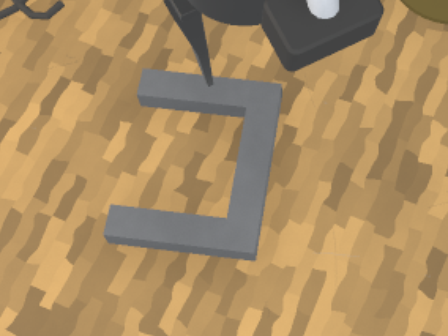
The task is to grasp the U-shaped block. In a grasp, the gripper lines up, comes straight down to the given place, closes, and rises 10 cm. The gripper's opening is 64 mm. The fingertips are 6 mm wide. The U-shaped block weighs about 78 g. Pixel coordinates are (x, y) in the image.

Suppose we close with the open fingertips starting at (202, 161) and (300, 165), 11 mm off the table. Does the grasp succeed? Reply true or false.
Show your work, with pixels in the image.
Way in: clear.
The fingers overlap it by 5 mm from their tips.
Width at the pads: 20 mm
Once gripped, the pads press on it about 5° from head-on.
Weight: about 78 g
Center of mass: (213, 163), 26 mm horizontally from the middle of where it's gripped
The pads can hold that.
Answer: true
